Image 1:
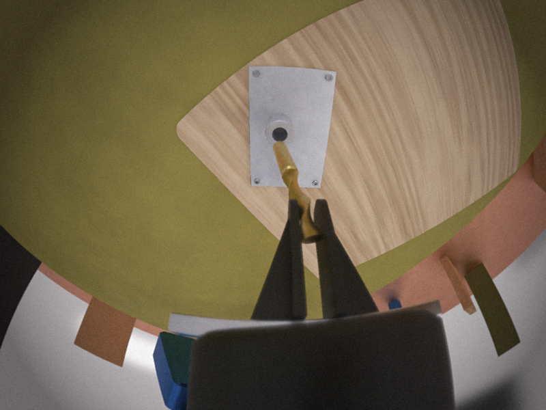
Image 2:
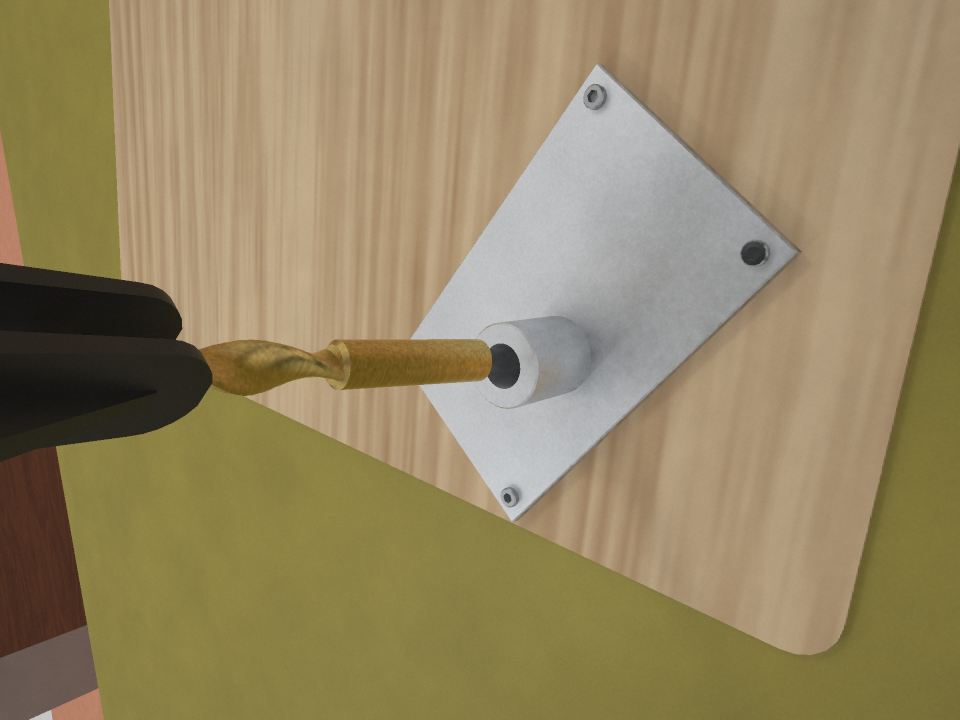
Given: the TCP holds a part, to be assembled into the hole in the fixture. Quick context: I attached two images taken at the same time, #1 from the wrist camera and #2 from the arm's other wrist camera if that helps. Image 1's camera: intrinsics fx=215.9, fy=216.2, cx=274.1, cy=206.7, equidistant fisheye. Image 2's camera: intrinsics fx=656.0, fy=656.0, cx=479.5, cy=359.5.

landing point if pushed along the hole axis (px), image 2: [513, 354]
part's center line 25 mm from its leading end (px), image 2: [383, 363]
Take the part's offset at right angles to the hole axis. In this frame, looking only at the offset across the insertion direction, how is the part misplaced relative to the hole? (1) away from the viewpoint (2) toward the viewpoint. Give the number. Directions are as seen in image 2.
2
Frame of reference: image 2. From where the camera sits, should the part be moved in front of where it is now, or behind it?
behind
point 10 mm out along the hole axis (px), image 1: [280, 139]
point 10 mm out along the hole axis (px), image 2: [473, 372]
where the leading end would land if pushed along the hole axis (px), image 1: [279, 140]
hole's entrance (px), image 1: [279, 134]
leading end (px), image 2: [480, 360]
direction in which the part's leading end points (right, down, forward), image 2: [0.72, -0.02, 0.69]
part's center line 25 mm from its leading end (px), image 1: [286, 164]
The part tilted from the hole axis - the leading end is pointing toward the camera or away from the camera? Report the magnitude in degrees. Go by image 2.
4° toward
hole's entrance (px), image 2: [502, 366]
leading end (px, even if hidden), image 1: [279, 147]
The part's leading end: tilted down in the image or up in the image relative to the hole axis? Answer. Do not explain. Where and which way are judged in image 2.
down
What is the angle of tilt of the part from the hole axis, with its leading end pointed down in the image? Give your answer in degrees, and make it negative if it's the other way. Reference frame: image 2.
6
